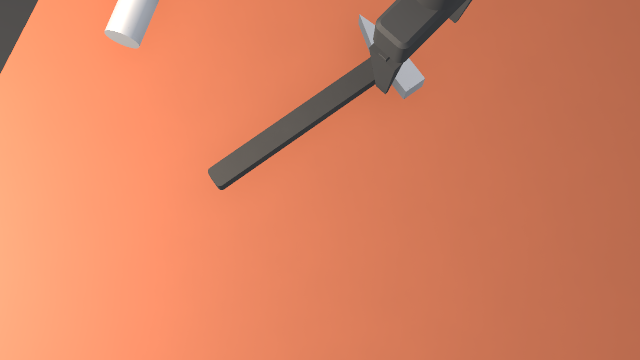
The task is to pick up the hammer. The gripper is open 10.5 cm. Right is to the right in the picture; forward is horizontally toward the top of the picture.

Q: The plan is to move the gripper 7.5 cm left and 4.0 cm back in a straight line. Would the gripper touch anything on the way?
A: Yes.
